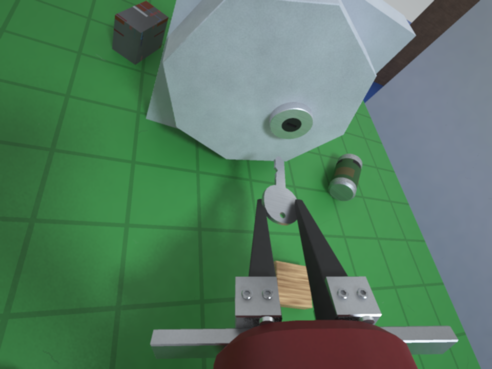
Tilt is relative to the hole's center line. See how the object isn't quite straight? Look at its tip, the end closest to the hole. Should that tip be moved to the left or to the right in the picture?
Left
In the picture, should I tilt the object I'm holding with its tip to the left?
Yes
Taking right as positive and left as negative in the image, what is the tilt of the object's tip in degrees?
1.9°
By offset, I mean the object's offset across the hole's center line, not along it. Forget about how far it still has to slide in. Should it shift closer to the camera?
Yes
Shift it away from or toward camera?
Toward
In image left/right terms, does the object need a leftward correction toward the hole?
No
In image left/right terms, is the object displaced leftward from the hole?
Yes
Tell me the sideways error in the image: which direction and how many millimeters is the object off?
Left, 11 mm
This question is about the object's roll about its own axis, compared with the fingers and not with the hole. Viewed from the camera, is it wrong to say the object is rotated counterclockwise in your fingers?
Yes
